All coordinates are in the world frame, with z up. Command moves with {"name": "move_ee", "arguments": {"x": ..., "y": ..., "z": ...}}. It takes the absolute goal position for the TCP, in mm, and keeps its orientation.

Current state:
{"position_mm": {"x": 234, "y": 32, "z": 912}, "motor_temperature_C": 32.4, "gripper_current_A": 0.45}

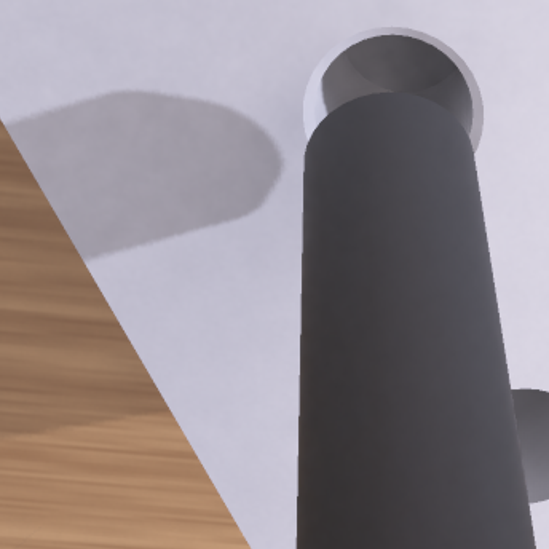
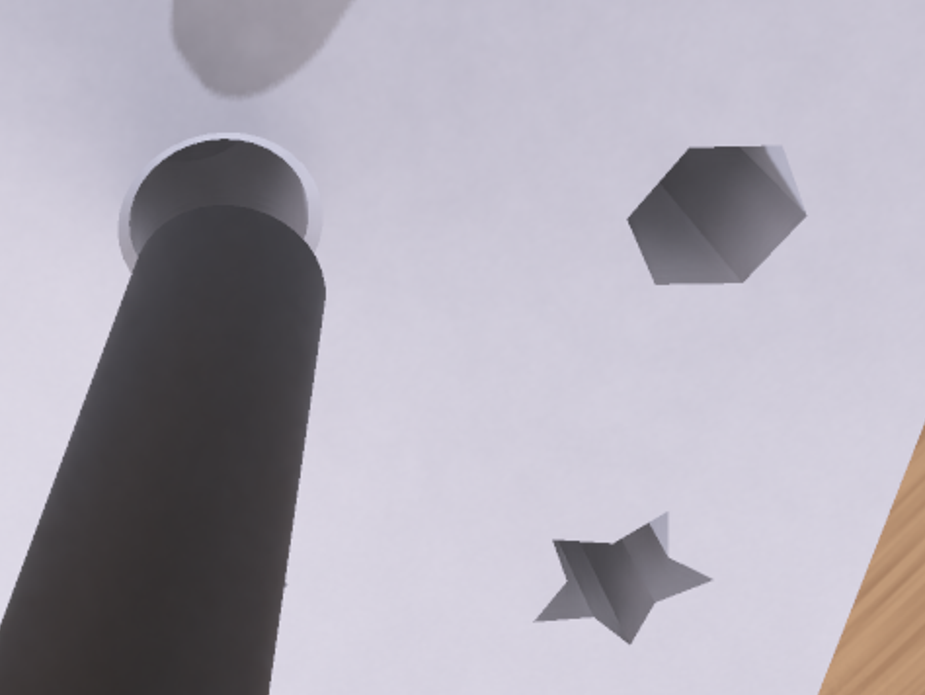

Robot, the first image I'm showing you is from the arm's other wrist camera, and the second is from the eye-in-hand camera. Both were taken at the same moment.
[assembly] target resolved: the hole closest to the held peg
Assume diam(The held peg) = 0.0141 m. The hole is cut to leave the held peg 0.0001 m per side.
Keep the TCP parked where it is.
{"name": "move_ee", "arguments": {"x": 234, "y": 32, "z": 912}}
